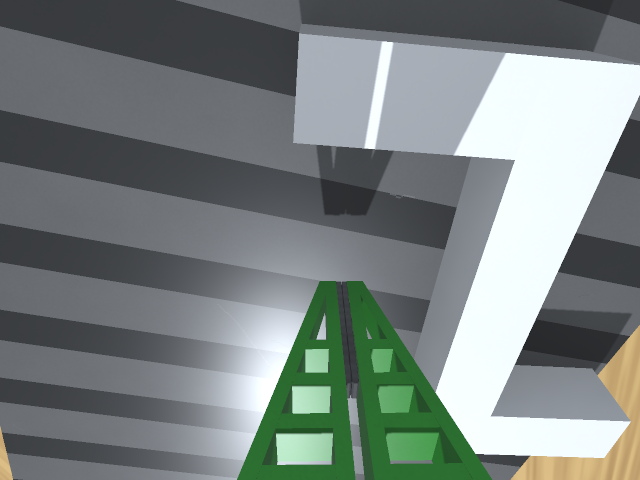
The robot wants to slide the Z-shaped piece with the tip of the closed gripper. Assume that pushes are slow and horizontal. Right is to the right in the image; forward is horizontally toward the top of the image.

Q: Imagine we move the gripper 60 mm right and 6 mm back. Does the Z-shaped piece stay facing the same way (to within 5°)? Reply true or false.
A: true
